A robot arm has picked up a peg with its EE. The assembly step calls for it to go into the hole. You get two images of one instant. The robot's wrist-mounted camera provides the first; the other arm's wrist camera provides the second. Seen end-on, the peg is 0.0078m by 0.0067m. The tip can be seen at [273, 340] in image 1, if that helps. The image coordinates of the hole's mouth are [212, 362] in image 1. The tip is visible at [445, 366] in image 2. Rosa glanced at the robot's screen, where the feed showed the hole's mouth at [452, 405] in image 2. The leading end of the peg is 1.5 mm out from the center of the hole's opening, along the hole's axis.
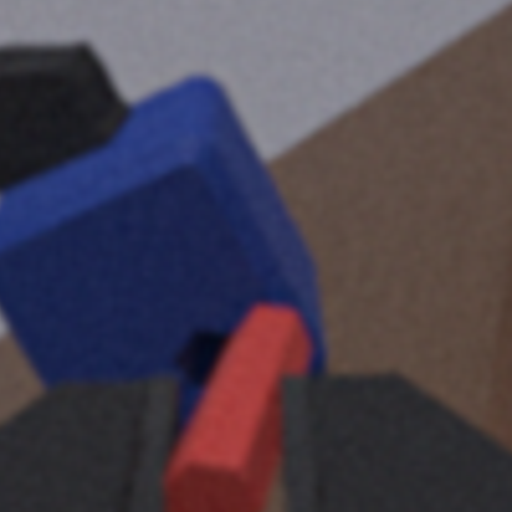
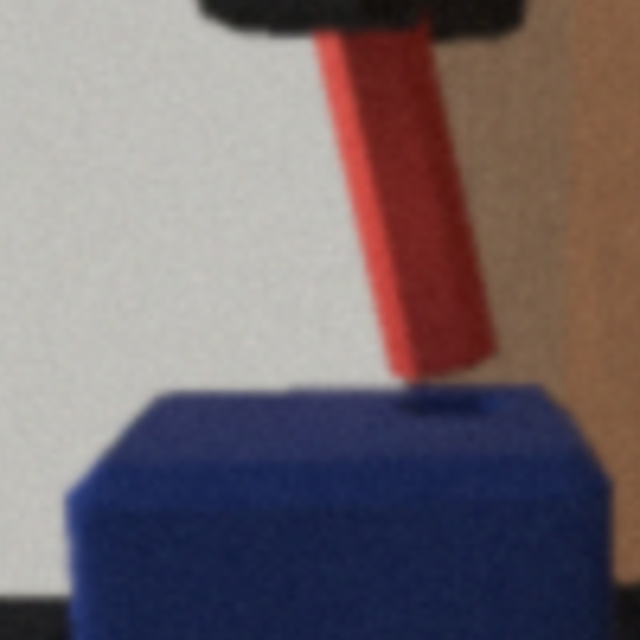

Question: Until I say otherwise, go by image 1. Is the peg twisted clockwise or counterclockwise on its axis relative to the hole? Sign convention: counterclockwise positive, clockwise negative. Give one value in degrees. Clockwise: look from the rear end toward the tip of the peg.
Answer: -2
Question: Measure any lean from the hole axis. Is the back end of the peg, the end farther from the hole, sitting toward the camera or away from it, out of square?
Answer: Toward the camera
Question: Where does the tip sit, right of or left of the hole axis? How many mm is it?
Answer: 6.2 mm right
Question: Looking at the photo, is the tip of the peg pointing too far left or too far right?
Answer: It's pointing too far right.
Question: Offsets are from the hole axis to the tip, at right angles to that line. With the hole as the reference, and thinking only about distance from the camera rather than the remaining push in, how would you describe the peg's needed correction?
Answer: Further from the camera
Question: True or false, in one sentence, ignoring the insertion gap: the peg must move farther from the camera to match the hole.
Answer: True, it must move farther from the camera.
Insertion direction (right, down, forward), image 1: [0.00, -0.29, 0.96]
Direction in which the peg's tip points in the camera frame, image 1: [0.12, -0.14, 0.98]
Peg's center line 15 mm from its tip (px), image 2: [398, 155]
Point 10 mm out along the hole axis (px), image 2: [449, 251]
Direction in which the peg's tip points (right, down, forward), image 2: [0.22, 0.96, 0.16]
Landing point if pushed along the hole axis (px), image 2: [446, 387]
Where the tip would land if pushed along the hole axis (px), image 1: [273, 334]
